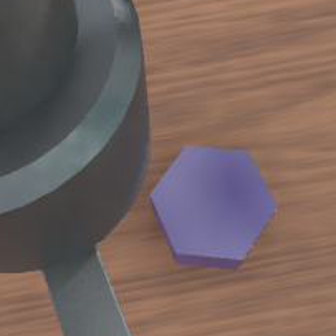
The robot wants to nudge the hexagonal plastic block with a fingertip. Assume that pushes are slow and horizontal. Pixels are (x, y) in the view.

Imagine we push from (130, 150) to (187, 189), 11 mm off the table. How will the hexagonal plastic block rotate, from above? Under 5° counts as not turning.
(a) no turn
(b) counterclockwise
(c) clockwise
a
